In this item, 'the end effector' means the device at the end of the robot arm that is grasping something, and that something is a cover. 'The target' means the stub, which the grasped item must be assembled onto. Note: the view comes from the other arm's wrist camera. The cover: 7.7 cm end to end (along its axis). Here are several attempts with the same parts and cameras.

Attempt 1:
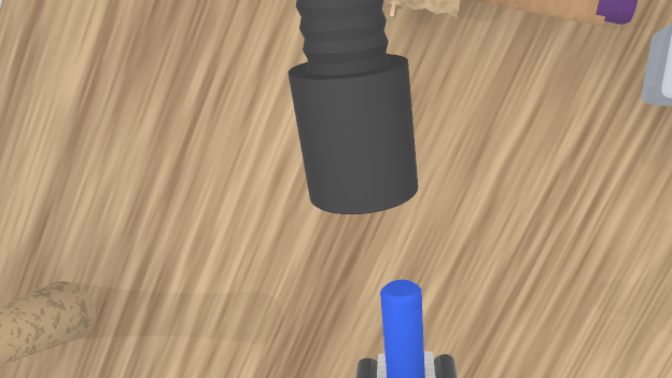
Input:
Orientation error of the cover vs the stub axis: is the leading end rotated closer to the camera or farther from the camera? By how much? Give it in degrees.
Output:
1.8 degrees closer
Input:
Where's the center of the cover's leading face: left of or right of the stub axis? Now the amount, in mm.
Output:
5.1 mm left
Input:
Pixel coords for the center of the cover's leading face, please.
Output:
(364, 193)
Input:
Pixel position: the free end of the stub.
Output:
(400, 288)

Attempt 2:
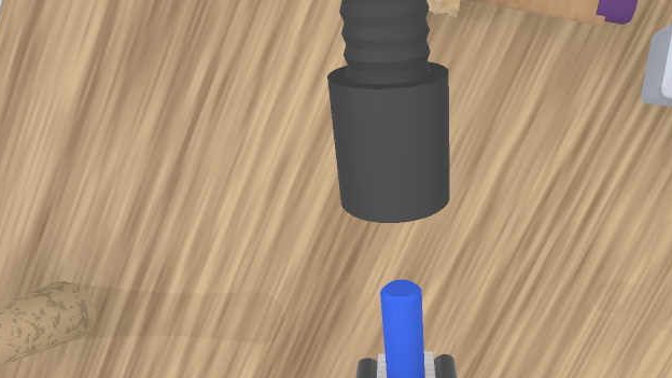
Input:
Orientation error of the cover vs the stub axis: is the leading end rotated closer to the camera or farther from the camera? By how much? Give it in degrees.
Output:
0.0 degrees
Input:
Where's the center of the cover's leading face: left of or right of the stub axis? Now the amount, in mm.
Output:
0.0 mm
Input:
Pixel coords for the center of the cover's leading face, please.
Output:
(395, 199)
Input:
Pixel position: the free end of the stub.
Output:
(400, 288)

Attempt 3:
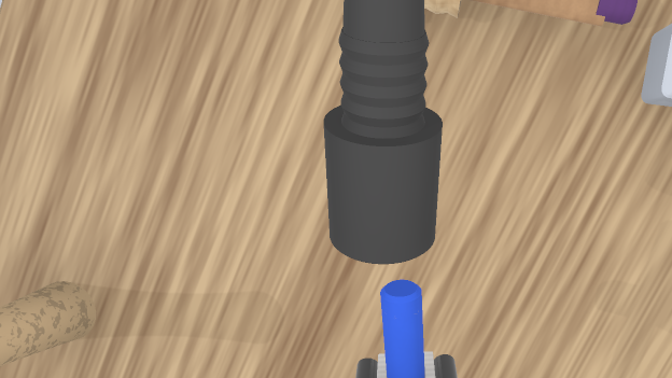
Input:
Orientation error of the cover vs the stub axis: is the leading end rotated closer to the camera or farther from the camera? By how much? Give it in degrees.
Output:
5.7 degrees farther
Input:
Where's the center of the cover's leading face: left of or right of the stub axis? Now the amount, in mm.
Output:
2.5 mm left
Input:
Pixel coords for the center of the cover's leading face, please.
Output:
(382, 235)
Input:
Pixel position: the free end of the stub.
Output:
(400, 288)

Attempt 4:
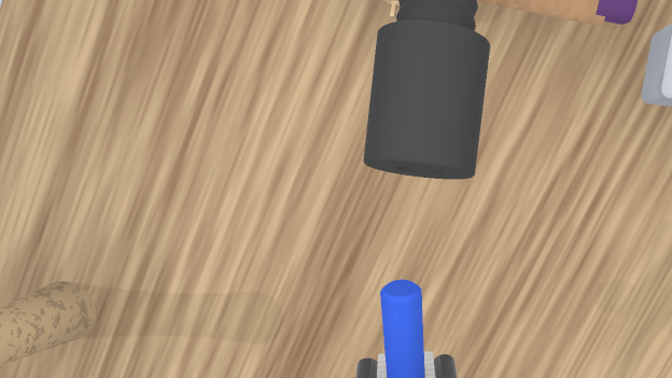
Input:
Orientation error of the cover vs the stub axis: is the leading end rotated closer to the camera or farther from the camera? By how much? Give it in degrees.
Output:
28.6 degrees closer
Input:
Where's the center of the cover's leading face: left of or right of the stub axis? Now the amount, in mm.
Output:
4.0 mm right
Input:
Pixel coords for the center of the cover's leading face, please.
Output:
(418, 170)
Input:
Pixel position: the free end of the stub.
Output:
(400, 288)
